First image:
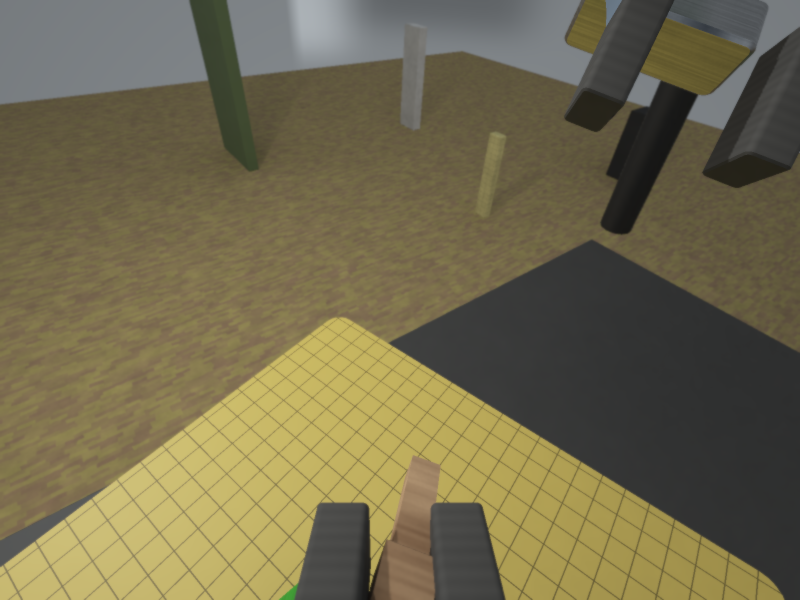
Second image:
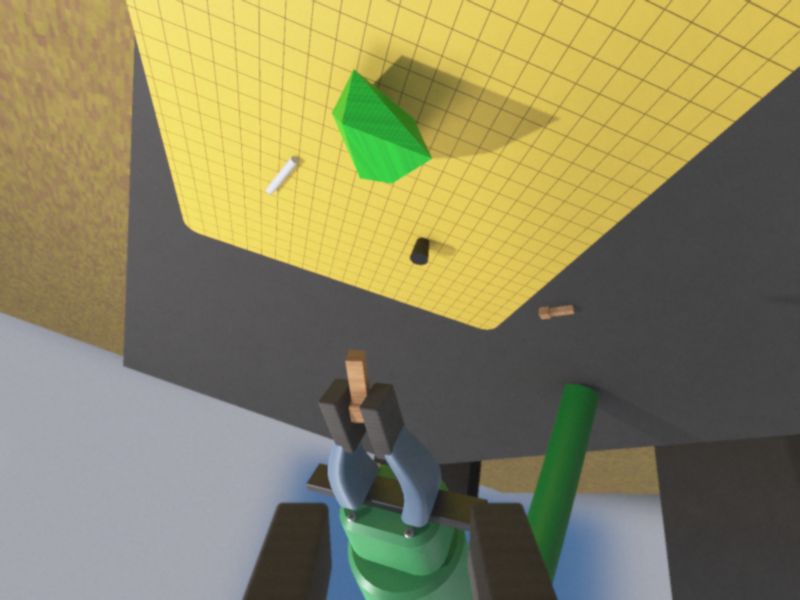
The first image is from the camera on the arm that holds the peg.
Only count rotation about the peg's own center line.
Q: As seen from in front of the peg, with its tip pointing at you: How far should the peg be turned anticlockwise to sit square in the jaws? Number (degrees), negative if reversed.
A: -16
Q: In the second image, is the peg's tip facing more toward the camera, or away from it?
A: toward
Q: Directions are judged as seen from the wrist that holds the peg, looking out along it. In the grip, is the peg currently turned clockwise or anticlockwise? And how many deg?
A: clockwise, 16 degrees
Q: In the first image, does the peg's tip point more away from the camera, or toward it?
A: away
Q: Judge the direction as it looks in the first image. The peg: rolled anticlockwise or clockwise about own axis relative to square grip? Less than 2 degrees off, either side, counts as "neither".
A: clockwise
